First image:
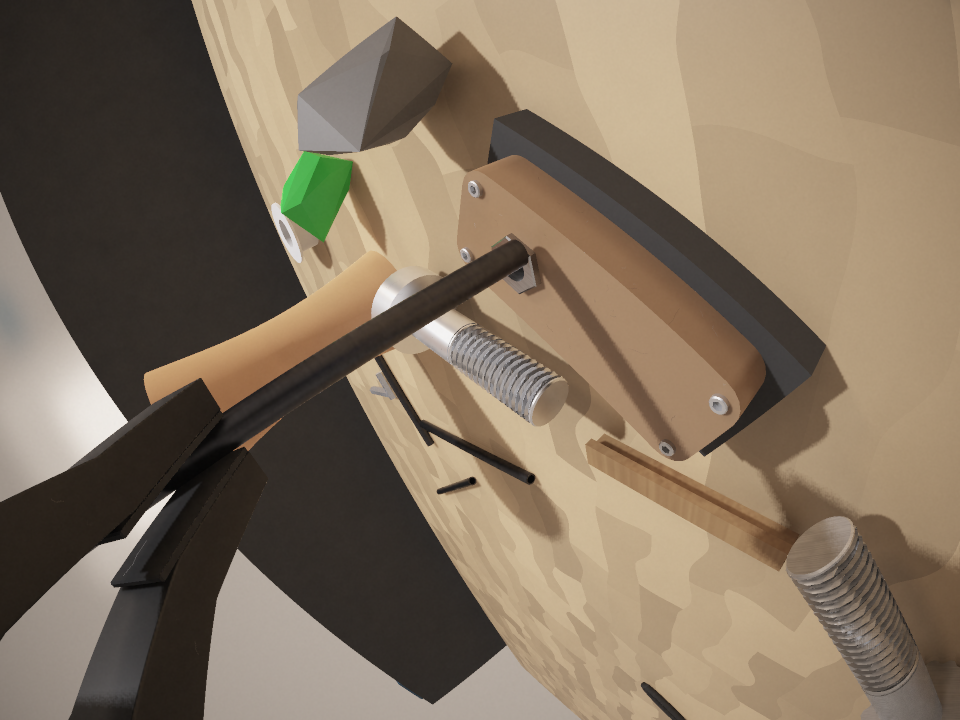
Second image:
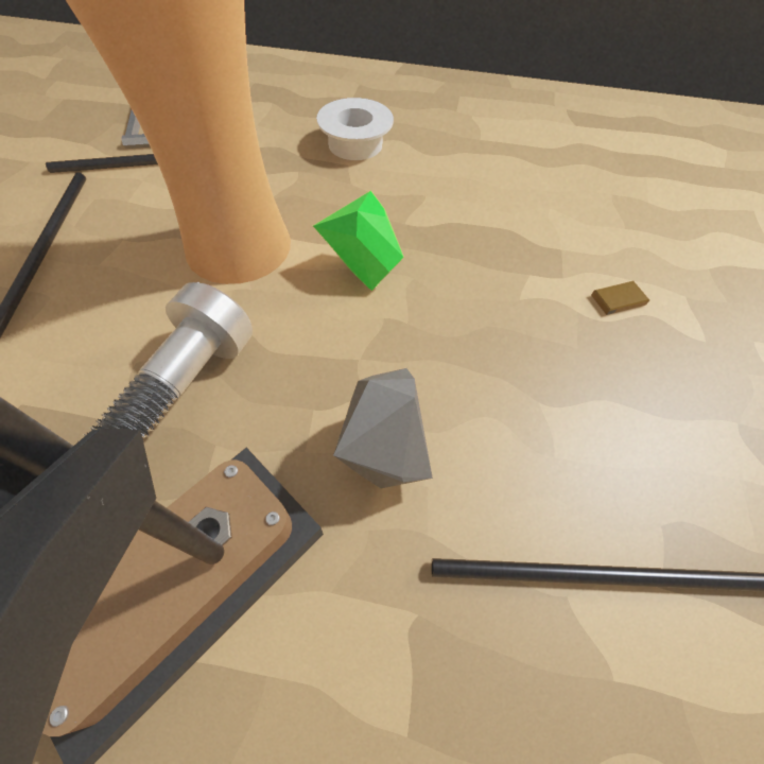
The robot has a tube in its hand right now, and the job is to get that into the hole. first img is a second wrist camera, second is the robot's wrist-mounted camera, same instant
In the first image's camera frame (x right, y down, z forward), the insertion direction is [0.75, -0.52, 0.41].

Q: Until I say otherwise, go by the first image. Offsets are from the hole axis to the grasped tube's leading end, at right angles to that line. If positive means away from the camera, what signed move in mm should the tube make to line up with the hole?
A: +9 mm
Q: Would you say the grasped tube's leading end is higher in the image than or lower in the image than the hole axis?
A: Higher
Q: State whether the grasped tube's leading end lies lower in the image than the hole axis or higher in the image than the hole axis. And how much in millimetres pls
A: 2 mm higher
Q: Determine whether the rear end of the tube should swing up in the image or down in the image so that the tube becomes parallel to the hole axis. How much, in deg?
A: 0.0°
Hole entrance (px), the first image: [512, 266]
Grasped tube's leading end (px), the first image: [518, 252]
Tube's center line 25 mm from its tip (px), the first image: [431, 303]
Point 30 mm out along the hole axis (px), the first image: [413, 325]
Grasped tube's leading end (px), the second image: [213, 553]
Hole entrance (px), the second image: [207, 530]
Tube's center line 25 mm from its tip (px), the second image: [186, 537]
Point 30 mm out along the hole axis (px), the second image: [174, 506]
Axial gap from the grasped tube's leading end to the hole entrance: 2 mm
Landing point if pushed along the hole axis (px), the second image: [215, 554]
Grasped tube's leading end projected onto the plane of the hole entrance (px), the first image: [525, 248]
